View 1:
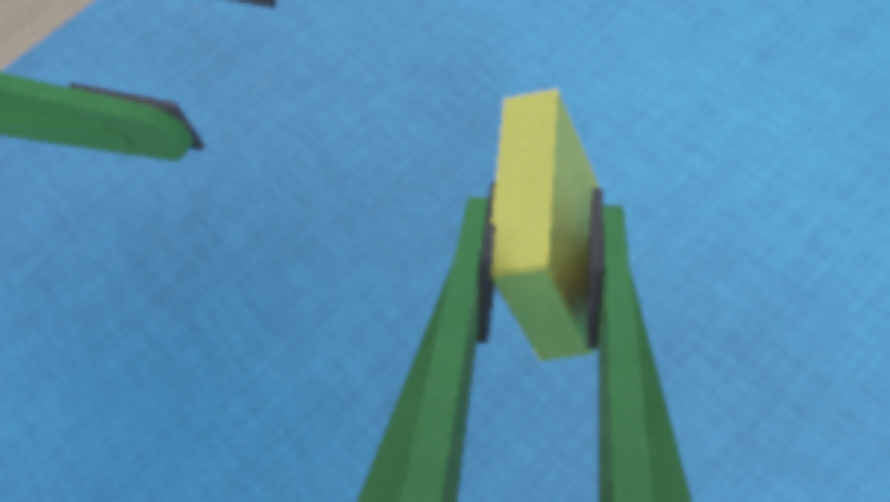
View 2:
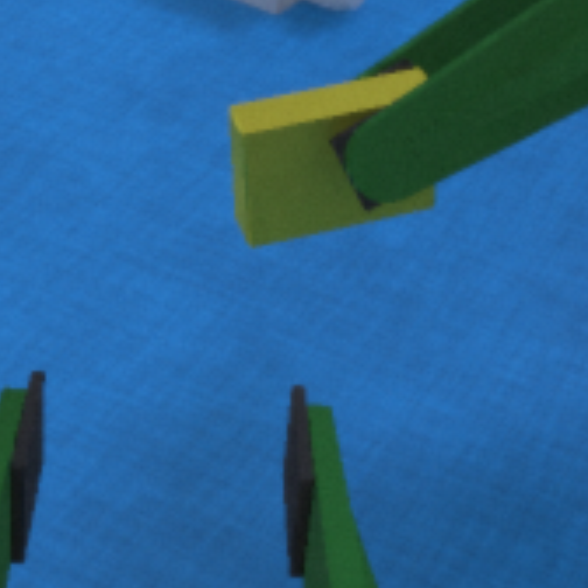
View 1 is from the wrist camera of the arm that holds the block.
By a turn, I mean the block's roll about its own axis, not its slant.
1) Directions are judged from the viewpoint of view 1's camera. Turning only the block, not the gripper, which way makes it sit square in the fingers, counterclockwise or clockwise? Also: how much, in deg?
20° clockwise

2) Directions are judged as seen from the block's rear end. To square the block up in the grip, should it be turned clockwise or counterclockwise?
Clockwise

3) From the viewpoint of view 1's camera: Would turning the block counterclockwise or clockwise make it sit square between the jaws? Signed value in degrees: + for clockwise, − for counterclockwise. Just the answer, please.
+20
